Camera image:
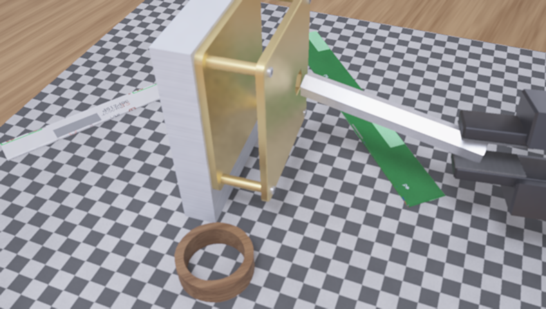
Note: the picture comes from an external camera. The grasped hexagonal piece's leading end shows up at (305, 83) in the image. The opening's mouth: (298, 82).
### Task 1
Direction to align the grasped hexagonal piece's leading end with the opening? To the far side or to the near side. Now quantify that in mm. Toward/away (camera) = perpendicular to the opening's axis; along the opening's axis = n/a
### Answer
Can't tell exactly from this view: somewhere between 2.0 mm to the near side and 9.0 mm to the far side. I'd look again from closer, or from another side.

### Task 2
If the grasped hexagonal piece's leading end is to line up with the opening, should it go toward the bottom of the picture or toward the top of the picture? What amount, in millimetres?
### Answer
Up, 0.2 mm

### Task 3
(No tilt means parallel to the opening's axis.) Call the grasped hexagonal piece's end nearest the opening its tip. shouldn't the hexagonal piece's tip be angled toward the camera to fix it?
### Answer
yes

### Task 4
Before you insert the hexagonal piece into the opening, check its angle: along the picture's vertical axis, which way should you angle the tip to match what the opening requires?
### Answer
Down

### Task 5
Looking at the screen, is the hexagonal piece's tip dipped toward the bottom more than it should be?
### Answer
No

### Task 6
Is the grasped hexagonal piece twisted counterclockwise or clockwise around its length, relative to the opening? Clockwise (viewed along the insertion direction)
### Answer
Clockwise

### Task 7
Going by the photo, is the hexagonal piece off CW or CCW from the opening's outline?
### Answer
It's off 20° CW.

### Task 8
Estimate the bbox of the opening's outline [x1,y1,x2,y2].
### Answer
[295, 69, 302, 94]

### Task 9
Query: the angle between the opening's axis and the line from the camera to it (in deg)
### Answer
78°

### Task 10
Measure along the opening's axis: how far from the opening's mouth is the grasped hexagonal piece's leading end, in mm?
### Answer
3.8 mm

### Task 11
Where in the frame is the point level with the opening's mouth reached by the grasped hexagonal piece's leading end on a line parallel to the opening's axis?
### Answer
(298, 82)

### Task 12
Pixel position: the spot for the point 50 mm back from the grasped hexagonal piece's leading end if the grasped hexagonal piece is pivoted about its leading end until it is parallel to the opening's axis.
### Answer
(409, 101)

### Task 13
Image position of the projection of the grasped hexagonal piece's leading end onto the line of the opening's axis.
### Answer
(306, 83)
